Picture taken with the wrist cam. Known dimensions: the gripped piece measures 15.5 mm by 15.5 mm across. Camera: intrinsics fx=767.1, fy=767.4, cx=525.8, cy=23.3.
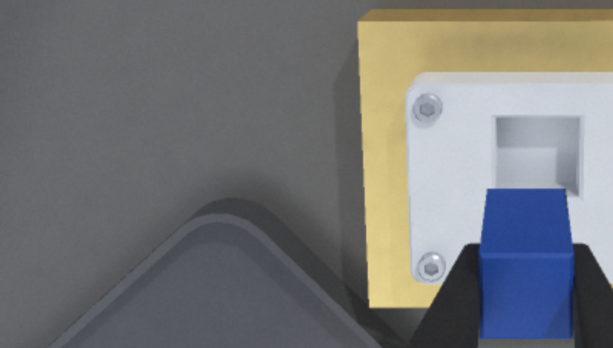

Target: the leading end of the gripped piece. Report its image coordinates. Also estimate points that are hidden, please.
[526, 224]

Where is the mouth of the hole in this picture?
[537, 159]

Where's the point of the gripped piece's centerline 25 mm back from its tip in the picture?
[526, 291]

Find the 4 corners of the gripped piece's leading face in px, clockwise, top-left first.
[490, 190], [562, 190], [561, 256], [491, 256]

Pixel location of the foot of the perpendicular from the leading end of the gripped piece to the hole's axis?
[540, 214]

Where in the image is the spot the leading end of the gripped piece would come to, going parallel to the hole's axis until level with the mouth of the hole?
[525, 166]

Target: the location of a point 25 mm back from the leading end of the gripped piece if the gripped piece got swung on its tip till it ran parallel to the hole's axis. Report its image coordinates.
[526, 290]

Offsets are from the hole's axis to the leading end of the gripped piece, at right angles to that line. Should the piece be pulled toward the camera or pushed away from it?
pulled

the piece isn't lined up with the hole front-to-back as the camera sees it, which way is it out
back, away from the camera

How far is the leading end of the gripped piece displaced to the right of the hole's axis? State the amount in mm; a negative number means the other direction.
-2.8

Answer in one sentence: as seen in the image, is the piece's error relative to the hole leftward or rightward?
Its error is leftward.
